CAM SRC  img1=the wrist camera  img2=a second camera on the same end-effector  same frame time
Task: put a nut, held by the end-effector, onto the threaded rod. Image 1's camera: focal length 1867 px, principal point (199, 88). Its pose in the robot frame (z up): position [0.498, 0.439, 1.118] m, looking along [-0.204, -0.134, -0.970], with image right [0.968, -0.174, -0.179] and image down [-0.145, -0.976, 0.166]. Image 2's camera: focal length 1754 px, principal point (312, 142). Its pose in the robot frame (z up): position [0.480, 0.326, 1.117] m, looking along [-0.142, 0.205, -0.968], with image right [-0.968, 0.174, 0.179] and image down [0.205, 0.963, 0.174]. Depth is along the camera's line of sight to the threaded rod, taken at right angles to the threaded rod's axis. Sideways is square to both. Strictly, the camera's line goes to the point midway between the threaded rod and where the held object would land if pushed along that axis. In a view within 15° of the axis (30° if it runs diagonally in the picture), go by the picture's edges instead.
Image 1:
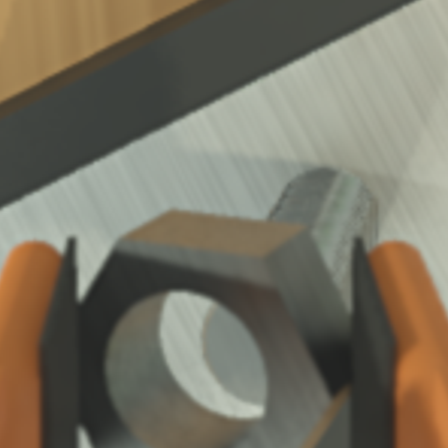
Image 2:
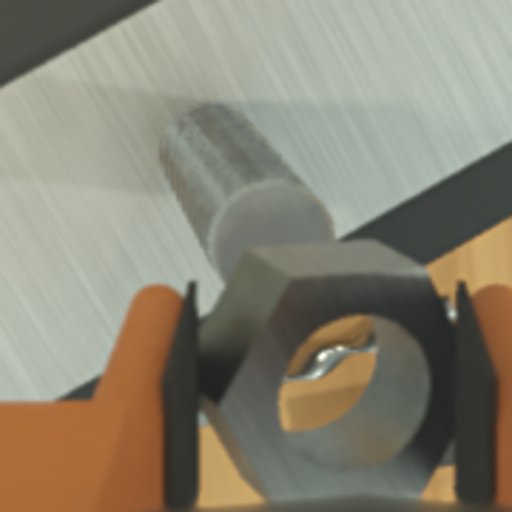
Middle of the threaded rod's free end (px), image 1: (267, 344)
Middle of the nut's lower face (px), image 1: (235, 338)
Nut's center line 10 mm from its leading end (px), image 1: (198, 366)
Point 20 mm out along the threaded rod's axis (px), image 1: (239, 402)
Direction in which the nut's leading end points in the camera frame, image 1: [0.37, -0.15, 0.92]
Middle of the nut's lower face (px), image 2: (306, 357)
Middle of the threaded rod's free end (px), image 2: (273, 244)
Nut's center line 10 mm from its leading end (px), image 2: (341, 384)
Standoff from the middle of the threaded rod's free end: 22.1 mm
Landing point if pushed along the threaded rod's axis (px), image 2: (274, 304)
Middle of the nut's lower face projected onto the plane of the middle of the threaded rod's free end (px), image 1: (266, 281)
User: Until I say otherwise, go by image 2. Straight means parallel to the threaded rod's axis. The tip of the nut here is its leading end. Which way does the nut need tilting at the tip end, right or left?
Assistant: Right
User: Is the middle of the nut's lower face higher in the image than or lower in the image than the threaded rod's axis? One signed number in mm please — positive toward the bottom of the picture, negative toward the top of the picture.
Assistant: +7.5
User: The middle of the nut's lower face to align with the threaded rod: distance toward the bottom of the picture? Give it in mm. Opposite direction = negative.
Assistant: -7.5
